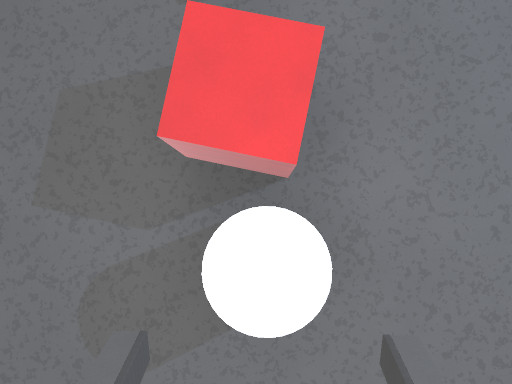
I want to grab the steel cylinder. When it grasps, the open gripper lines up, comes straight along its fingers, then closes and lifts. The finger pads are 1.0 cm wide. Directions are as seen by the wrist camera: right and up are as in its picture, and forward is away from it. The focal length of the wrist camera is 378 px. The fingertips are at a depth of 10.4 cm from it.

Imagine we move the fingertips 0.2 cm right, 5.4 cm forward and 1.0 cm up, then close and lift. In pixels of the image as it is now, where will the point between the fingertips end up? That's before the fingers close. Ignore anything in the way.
(266, 270)

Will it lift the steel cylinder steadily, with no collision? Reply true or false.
true
